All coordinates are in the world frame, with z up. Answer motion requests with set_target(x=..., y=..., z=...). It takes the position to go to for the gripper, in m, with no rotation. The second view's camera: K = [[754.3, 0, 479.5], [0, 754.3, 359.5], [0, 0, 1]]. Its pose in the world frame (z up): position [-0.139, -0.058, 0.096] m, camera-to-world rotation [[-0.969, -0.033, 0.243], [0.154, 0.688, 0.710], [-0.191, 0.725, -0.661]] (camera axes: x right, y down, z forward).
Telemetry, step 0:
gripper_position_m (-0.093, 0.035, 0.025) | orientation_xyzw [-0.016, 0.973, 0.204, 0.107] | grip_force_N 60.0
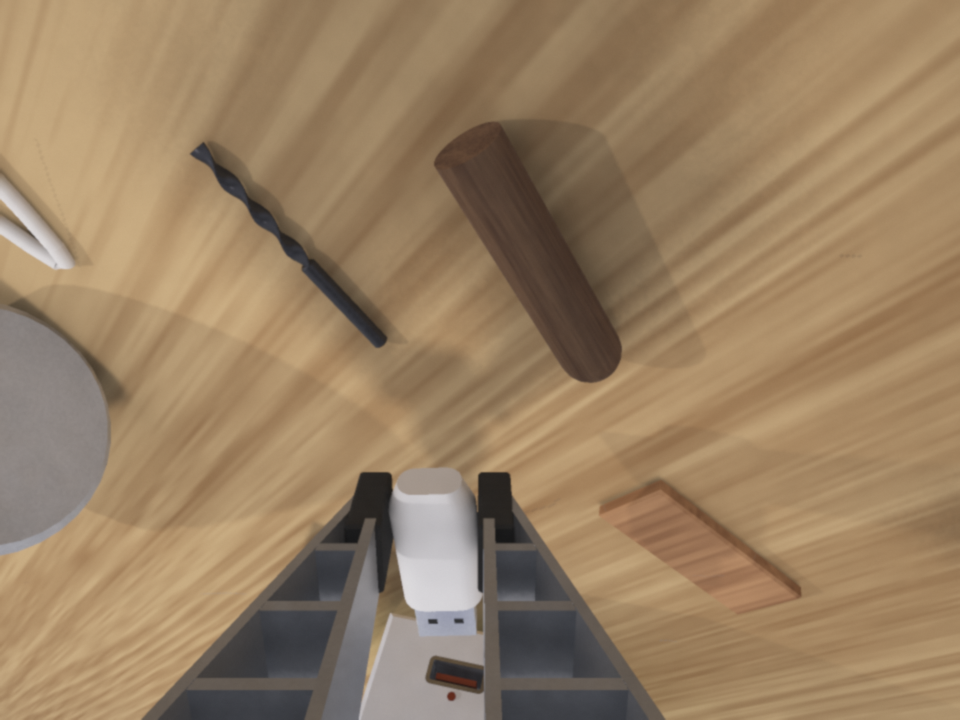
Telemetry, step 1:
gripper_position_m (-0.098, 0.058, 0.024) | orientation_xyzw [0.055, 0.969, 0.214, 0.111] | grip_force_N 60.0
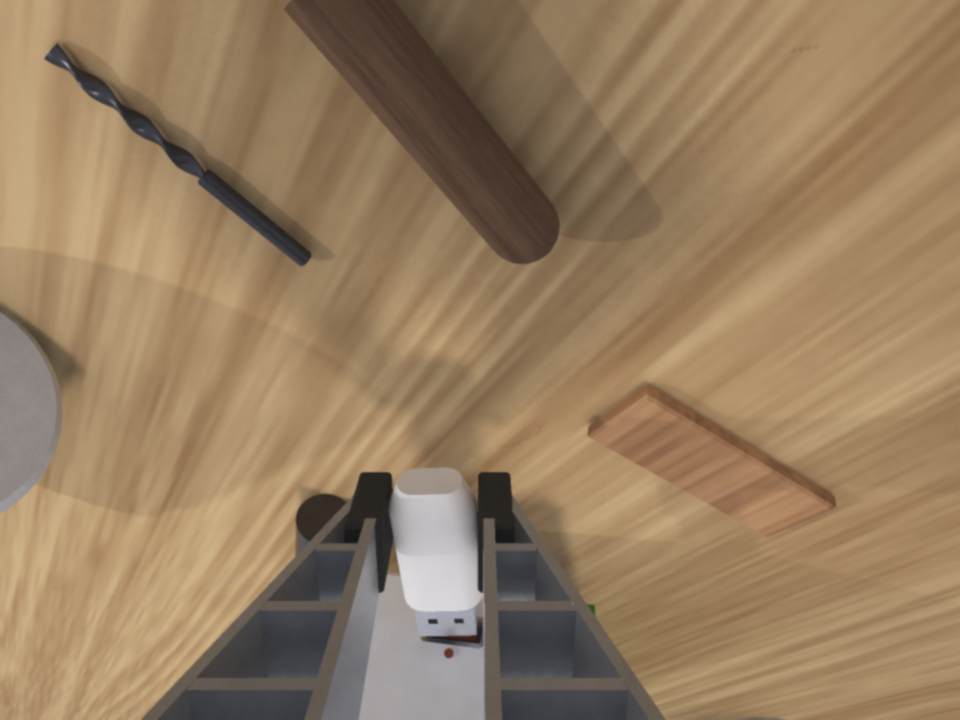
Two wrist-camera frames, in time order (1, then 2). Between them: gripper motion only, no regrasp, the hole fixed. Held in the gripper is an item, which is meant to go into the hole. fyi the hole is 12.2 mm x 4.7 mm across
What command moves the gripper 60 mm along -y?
set_target(x=-0.098, y=-0.002, z=0.024)
